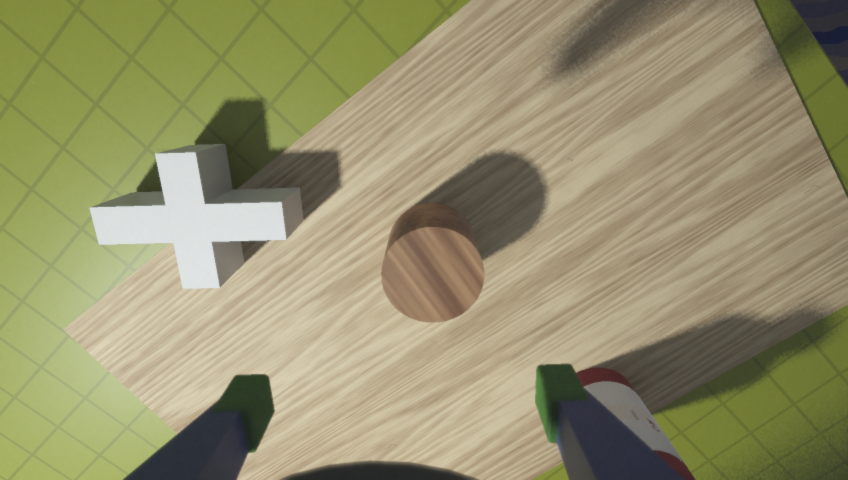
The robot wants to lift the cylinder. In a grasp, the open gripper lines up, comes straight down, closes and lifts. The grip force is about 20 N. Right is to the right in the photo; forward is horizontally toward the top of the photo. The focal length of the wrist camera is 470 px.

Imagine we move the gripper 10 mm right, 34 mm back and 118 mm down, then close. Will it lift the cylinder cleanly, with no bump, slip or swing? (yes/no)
no
